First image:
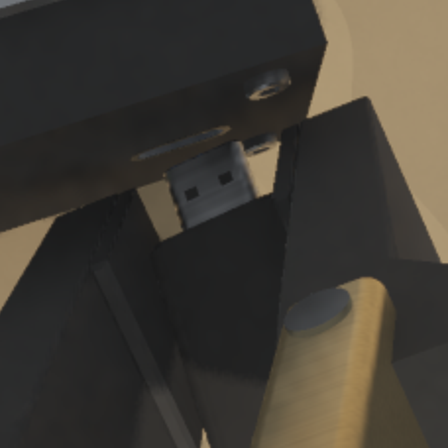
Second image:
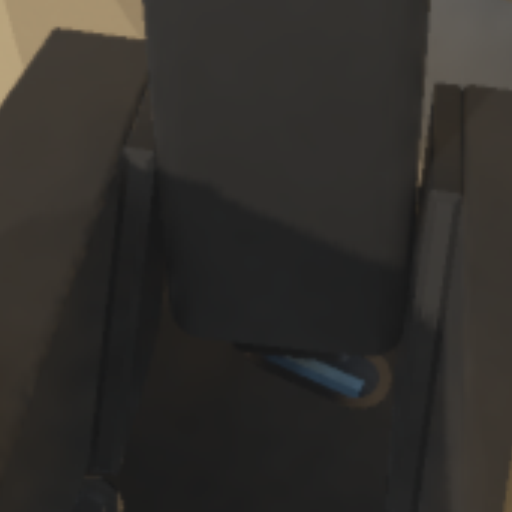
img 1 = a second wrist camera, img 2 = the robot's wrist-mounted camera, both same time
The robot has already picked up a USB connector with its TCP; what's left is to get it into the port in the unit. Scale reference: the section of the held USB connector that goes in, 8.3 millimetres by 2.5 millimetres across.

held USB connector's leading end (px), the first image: [201, 156]
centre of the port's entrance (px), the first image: [180, 143]
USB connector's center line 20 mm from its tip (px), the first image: [271, 358]
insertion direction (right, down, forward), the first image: [-0.32, -0.88, 0.36]
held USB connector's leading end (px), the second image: [292, 341]
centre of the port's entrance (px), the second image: [316, 359]
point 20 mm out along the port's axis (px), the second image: [340, 175]
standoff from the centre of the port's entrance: 0.0020 m
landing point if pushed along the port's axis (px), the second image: [290, 358]
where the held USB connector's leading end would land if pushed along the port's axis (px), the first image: [195, 137]
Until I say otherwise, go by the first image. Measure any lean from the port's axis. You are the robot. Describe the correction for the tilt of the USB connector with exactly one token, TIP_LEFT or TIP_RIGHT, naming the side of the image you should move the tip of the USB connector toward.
TIP_RIGHT
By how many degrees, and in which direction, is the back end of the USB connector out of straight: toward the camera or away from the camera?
6°, toward the camera
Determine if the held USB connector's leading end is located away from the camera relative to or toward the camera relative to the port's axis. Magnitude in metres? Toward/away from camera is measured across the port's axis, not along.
toward, 0.0006 m
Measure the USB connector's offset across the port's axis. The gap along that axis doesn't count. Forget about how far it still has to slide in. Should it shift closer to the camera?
No
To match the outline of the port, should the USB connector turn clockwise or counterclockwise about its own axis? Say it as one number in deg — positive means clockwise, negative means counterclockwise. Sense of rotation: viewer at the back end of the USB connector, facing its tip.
18
